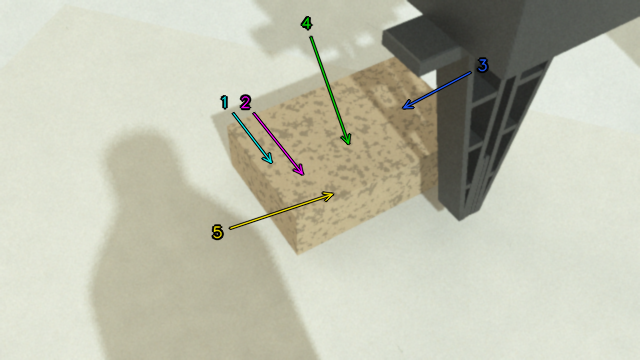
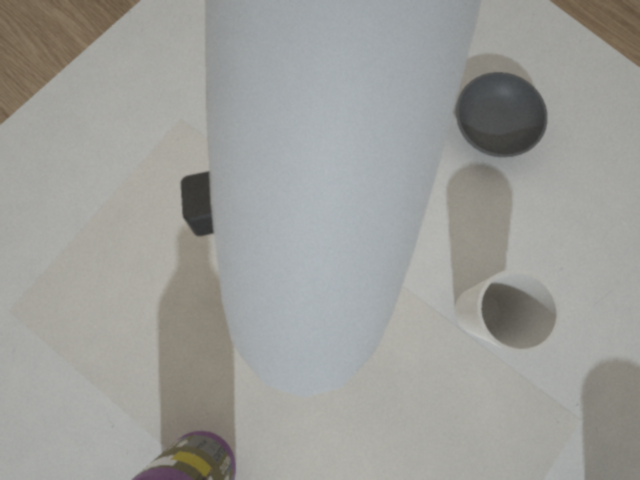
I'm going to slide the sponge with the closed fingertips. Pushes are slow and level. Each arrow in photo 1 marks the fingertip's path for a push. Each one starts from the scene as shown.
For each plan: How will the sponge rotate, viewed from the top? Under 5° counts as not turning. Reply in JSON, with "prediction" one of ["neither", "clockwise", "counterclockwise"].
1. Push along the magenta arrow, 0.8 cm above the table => {"prediction": "counterclockwise"}
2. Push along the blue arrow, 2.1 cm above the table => {"prediction": "neither"}
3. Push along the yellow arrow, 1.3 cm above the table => {"prediction": "counterclockwise"}
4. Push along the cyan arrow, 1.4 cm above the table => {"prediction": "counterclockwise"}
